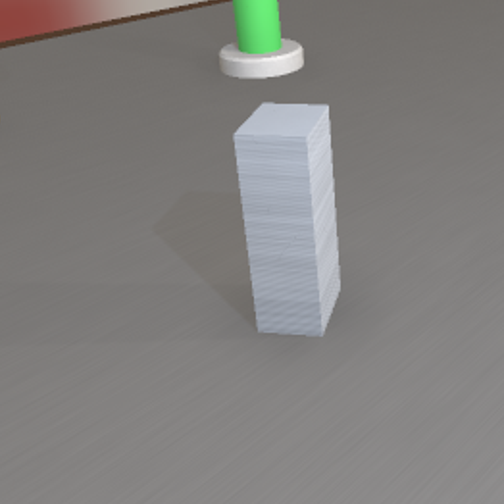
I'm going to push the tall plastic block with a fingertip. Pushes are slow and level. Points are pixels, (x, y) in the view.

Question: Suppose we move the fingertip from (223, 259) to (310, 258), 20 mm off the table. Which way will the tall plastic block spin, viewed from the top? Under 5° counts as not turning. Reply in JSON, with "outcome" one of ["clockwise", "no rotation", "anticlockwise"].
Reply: {"outcome": "clockwise"}
